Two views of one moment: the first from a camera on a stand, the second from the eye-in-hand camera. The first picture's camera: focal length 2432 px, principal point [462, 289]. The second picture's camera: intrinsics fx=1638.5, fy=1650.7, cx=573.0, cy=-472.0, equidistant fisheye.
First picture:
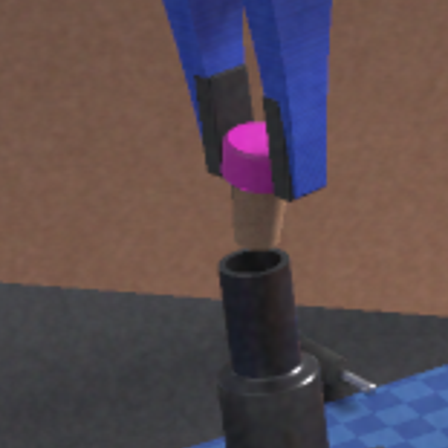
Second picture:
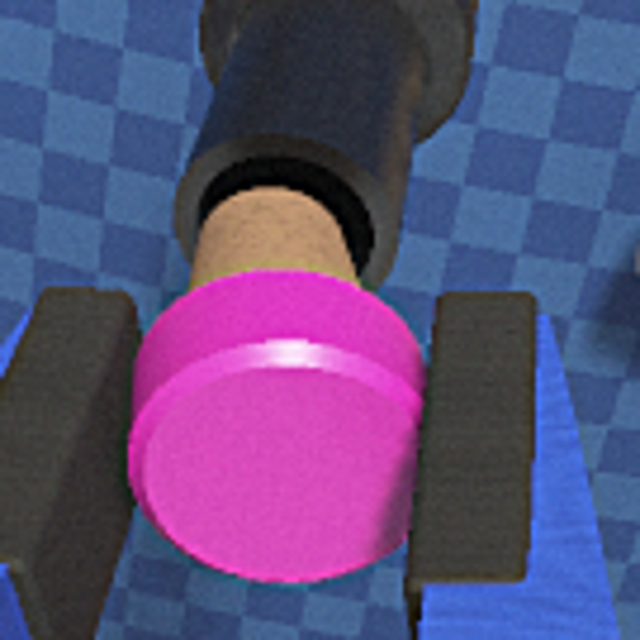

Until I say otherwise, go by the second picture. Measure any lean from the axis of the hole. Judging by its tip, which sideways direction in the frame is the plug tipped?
Left
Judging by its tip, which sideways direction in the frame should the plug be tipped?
Right
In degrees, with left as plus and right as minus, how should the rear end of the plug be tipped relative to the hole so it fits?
+9°
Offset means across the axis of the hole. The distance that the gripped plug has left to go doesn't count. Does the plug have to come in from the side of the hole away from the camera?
No
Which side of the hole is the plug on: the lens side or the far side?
the lens side
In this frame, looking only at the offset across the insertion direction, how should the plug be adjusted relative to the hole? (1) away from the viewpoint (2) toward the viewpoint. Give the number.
1
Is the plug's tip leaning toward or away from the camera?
It's leaning away from the camera.
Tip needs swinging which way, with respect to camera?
Toward the camera.
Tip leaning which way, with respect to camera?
Away from the camera.
